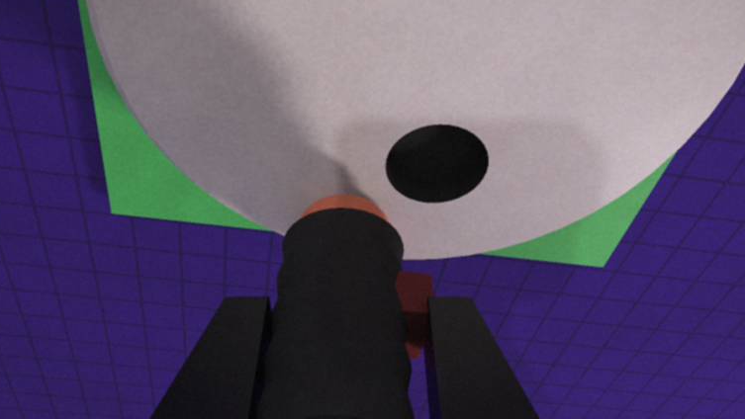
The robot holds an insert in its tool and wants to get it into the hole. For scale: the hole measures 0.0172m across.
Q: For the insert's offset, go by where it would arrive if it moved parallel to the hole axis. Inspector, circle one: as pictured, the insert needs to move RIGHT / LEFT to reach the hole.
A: Right
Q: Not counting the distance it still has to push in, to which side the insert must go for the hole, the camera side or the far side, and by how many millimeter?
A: To the camera side, 13.1 mm.
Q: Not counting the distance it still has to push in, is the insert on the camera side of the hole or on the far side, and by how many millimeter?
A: On the far side, 13.1 mm.
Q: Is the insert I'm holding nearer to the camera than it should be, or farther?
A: It's farther than it should be.
